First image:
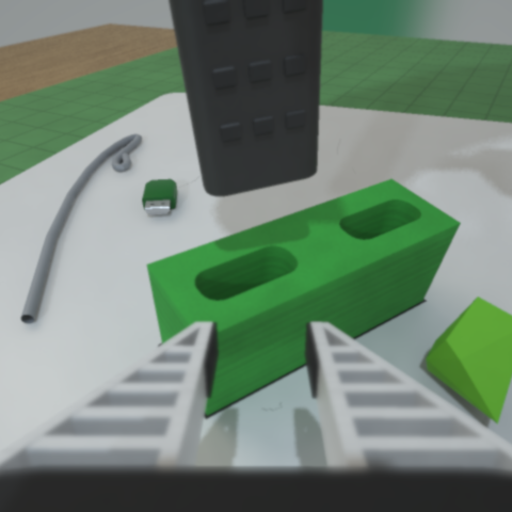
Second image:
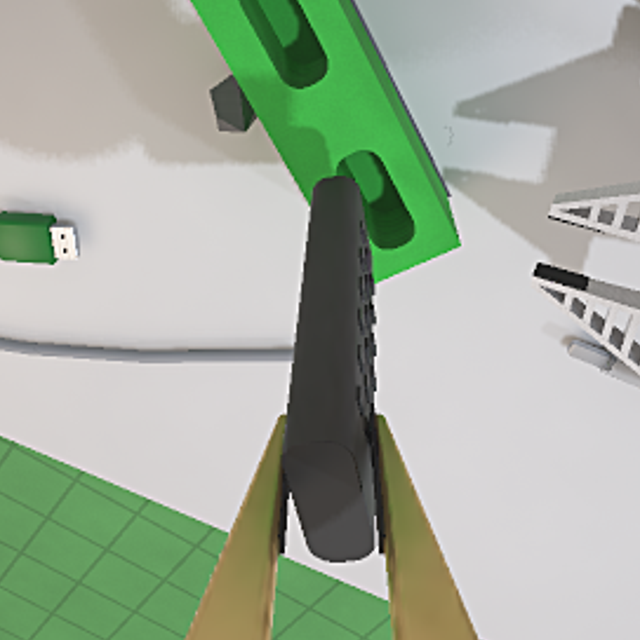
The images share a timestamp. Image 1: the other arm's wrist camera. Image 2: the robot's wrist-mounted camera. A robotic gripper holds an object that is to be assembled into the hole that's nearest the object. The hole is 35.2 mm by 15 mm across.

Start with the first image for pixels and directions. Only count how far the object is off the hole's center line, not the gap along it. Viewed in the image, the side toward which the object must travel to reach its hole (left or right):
Left
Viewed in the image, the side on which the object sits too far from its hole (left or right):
Right
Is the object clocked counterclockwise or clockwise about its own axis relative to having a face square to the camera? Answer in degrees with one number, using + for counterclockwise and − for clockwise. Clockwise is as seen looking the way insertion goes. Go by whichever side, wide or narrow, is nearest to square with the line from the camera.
14.2
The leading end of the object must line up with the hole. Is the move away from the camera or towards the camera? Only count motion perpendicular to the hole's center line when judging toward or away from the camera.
Towards
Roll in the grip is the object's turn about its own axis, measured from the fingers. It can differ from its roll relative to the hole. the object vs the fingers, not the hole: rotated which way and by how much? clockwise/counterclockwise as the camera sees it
counterclockwise, 10.4°
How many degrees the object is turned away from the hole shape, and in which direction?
17.2° clockwise
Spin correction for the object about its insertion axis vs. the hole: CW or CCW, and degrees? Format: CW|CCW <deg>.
CCW 17.2
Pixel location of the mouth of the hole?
(247, 271)
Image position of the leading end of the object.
(260, 177)
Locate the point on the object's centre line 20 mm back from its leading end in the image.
(254, 103)
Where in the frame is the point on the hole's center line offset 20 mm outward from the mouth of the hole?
(249, 217)
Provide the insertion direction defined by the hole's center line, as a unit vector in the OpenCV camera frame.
[-0.05, 0.66, 0.75]
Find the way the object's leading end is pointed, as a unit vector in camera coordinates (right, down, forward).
[0.07, 0.66, 0.75]
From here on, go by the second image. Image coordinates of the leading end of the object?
(343, 227)
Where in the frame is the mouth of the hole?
(376, 201)
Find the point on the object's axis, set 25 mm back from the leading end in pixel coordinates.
(340, 280)
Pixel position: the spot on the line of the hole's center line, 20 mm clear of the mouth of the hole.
(378, 229)
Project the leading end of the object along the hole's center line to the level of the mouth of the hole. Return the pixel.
(343, 190)
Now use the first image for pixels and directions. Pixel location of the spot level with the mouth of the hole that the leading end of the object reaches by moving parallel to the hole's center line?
(256, 251)
